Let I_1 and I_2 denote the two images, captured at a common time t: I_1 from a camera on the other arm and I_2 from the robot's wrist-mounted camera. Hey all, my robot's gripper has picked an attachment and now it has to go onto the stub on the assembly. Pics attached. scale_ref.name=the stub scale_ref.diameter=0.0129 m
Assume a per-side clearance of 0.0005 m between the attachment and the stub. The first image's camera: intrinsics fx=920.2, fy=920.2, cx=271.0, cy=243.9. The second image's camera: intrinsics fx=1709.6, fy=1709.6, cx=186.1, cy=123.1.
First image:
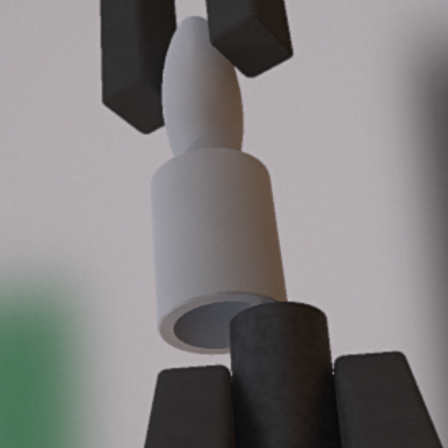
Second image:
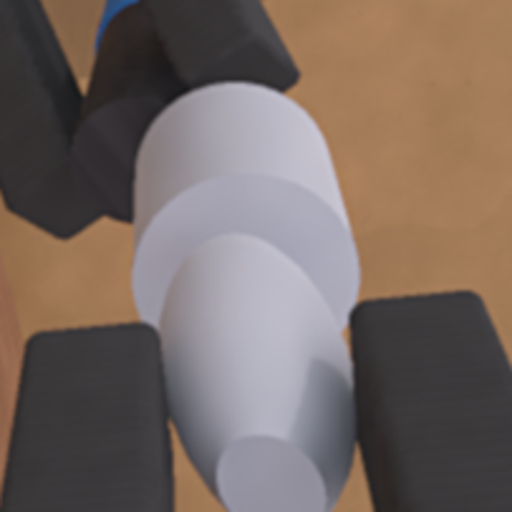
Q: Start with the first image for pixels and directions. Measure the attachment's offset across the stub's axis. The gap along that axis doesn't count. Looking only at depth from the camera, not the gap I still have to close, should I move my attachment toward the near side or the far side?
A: Toward the near side.
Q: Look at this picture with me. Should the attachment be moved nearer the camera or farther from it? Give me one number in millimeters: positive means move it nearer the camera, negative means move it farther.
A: +5.6 mm
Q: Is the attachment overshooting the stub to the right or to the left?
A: left
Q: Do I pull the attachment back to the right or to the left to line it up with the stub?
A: right
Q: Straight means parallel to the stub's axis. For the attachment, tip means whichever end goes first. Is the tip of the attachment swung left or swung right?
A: It's swung right.
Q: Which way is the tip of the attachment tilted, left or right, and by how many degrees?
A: Right, 3 degrees
